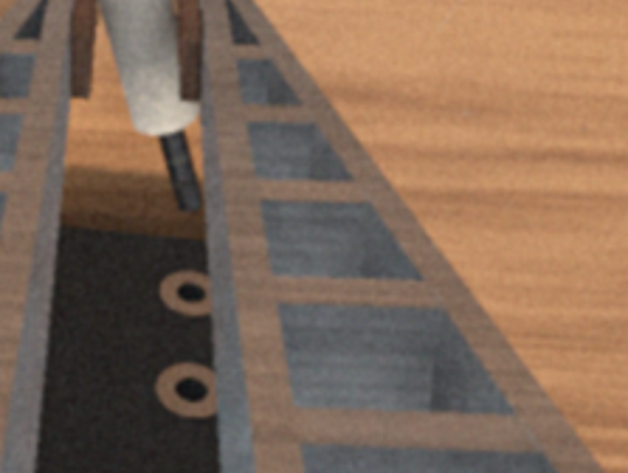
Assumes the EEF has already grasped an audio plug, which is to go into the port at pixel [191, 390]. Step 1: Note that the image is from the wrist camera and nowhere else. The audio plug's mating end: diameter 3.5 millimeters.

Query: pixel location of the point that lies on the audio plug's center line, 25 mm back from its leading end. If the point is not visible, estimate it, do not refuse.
(145, 38)

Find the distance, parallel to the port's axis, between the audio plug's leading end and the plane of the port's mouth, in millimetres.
19.3 mm

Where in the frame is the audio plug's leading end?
(191, 206)

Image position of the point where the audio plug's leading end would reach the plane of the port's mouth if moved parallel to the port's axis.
(178, 325)

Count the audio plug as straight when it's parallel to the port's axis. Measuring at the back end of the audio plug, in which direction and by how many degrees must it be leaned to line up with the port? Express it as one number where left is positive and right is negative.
-18°

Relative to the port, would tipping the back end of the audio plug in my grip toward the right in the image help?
Yes

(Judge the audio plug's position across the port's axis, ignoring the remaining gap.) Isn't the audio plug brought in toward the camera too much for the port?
No

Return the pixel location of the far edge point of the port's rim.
(192, 377)
